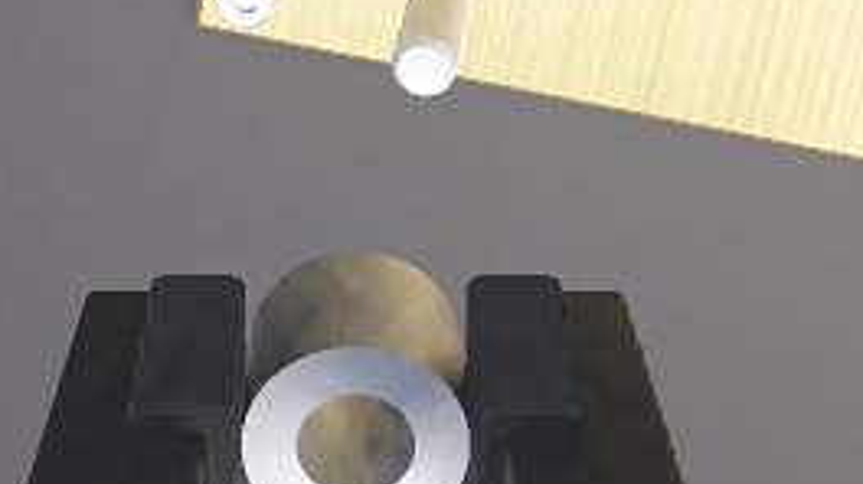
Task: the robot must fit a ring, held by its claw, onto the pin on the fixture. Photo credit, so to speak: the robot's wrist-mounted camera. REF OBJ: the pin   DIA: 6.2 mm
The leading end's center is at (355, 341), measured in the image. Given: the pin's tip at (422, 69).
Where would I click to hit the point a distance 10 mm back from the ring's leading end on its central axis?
(355, 427)

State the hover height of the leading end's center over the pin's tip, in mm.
43.7 mm

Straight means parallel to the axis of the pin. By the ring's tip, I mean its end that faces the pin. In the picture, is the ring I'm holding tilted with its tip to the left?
Yes

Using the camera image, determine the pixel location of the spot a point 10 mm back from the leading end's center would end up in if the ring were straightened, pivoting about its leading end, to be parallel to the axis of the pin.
(336, 428)

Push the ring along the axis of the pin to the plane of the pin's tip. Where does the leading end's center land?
(416, 71)

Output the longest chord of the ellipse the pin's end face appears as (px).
51 px

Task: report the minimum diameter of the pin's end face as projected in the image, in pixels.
45 px

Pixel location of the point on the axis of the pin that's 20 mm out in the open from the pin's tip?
(399, 175)

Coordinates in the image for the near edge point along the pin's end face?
(427, 47)

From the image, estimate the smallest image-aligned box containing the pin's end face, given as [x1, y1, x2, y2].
[397, 46, 448, 92]

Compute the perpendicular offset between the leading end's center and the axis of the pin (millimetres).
0.7 mm
